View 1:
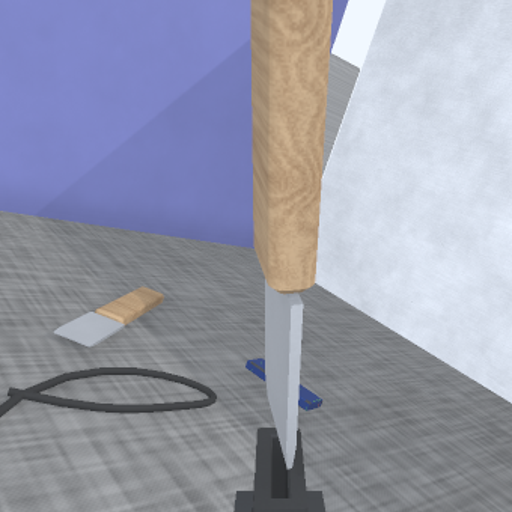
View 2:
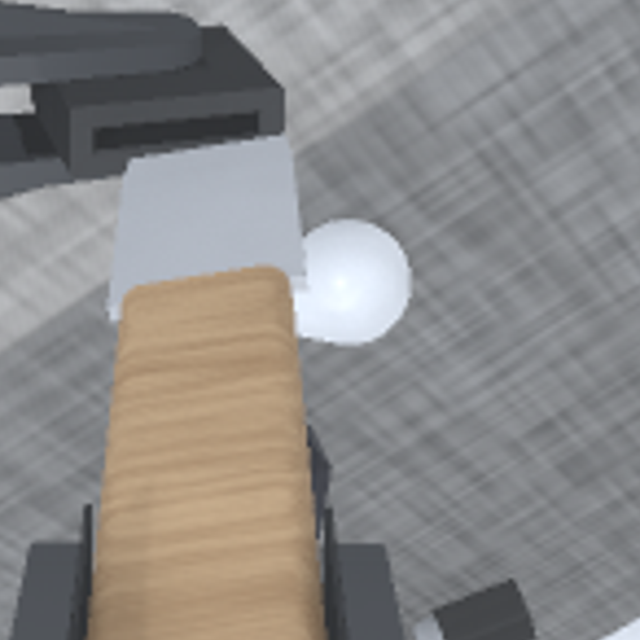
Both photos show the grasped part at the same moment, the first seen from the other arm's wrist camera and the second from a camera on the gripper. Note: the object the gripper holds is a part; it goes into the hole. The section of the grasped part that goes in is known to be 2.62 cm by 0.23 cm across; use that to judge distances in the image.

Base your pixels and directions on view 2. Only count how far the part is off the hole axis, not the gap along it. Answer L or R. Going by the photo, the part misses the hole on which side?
R
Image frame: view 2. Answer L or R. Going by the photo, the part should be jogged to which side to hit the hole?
L
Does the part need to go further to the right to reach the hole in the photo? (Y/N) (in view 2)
N
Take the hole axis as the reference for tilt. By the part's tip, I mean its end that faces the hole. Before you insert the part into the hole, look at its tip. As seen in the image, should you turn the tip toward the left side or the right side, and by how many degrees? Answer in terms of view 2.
The left side, 17 degrees
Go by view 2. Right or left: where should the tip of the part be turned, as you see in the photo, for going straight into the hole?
left
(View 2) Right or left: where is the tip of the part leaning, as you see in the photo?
right
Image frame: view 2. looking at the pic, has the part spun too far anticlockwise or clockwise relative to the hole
anticlockwise
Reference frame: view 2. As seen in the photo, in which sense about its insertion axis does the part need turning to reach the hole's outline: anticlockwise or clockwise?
clockwise
